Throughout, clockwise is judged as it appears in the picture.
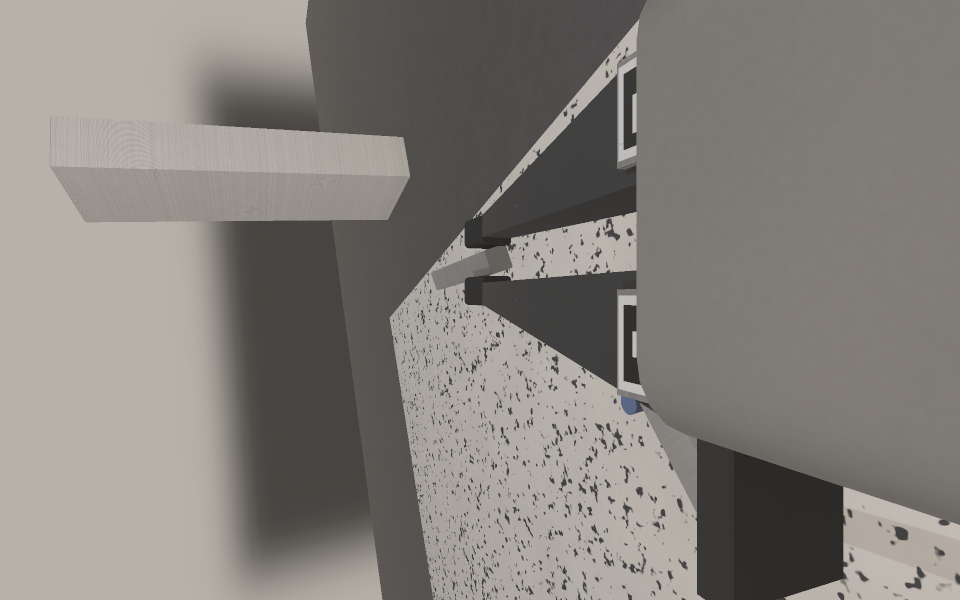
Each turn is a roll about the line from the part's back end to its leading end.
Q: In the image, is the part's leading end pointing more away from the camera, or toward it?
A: Away
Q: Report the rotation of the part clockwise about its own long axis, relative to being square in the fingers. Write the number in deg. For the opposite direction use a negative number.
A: -18
